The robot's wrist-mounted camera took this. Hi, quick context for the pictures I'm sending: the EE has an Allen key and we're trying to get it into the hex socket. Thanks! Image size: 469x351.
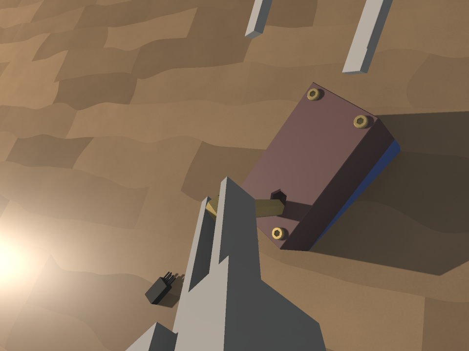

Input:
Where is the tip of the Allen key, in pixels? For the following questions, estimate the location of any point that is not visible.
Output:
[276, 207]
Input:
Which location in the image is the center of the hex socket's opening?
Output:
[278, 199]
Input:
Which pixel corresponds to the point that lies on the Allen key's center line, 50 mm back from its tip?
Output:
[222, 210]
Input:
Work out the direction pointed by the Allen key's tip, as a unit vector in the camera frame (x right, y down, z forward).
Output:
[0.51, 0.06, 0.86]
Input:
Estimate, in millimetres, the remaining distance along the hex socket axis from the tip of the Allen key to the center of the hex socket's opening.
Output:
0.8 mm
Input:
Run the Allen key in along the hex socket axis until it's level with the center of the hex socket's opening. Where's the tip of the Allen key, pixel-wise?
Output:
[277, 207]
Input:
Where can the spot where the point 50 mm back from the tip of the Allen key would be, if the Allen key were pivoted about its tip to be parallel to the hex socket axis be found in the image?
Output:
[215, 191]
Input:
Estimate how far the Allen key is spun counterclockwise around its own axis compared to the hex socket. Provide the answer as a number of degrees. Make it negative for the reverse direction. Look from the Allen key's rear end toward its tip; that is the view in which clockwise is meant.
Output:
-11.4
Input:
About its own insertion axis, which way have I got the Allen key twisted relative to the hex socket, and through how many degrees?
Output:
Clockwise, through 11.4 degrees.
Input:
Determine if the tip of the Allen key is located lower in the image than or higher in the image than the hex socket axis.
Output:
Lower
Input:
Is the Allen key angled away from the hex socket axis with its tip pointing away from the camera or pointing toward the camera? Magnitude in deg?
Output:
Away, 6.5°
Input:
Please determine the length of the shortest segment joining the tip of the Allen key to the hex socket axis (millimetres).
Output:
4.4 mm
